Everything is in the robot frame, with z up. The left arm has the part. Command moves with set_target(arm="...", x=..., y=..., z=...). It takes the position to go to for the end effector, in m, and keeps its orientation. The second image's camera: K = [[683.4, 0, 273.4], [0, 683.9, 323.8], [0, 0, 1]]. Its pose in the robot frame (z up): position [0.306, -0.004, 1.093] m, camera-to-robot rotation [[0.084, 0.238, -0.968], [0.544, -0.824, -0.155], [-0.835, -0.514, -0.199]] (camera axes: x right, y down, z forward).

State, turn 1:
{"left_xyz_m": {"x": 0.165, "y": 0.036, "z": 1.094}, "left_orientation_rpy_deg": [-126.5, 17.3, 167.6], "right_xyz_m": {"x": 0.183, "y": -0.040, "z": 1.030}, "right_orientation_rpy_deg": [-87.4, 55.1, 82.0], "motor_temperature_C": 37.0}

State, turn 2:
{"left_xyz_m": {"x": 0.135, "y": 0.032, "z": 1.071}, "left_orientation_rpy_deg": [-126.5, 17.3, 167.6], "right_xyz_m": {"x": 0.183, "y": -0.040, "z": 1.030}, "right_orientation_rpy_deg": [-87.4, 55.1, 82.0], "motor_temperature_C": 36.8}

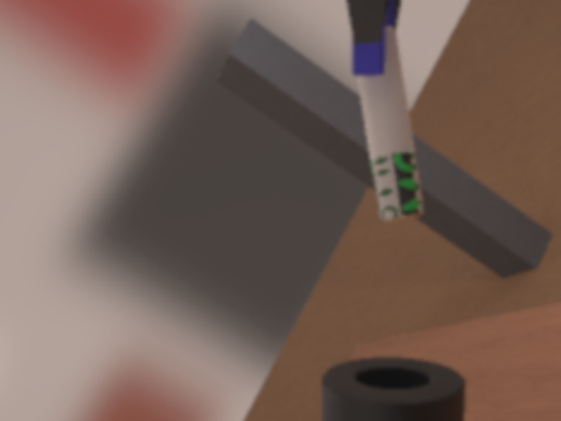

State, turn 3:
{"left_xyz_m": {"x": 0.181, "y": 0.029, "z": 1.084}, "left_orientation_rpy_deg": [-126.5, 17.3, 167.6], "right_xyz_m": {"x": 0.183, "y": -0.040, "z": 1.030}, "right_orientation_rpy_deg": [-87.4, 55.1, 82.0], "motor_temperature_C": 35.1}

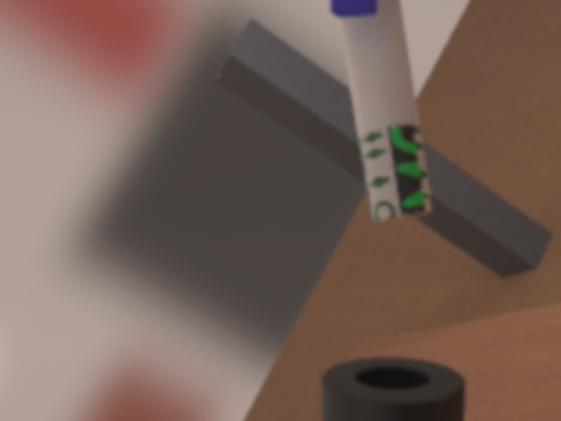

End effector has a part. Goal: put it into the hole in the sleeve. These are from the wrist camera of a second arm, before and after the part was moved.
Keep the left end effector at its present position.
set_target(arm="left", x=0.181, y=0.029, z=1.084)
